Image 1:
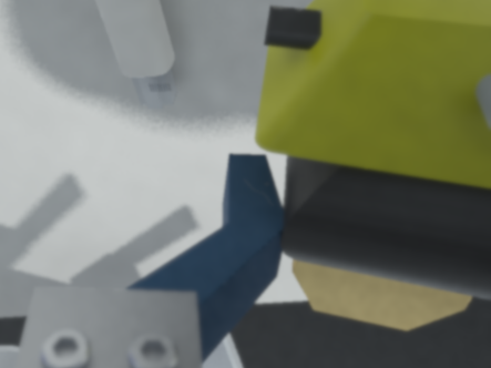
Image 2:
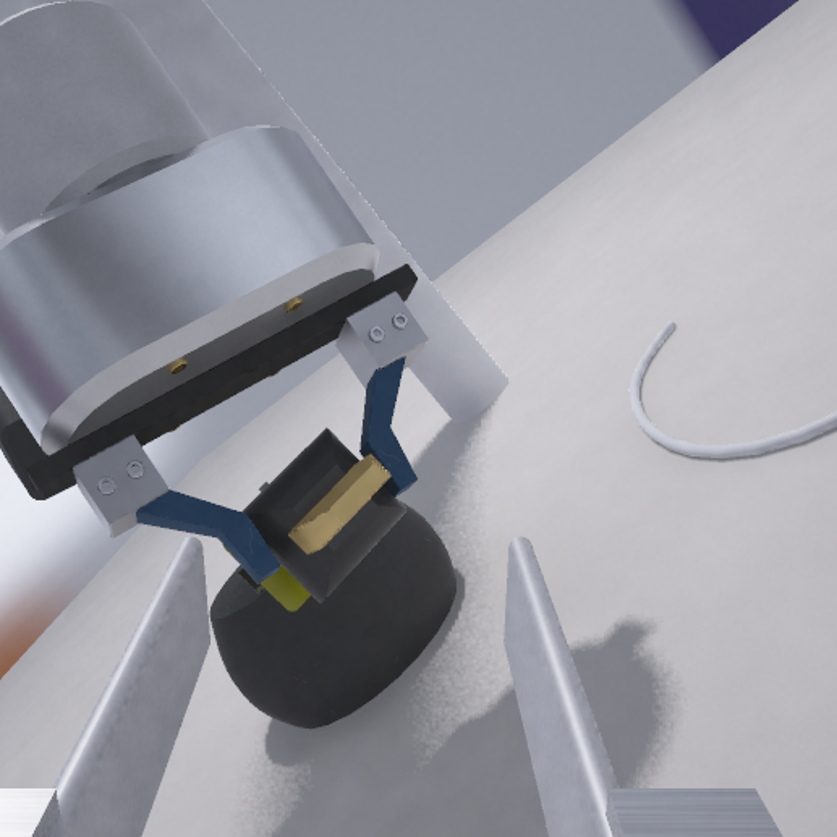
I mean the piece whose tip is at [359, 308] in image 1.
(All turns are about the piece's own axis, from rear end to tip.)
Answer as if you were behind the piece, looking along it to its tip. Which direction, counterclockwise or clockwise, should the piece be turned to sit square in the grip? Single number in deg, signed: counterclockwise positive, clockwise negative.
+14
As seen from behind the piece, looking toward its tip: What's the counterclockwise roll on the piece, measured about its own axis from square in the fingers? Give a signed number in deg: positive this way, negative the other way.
-14
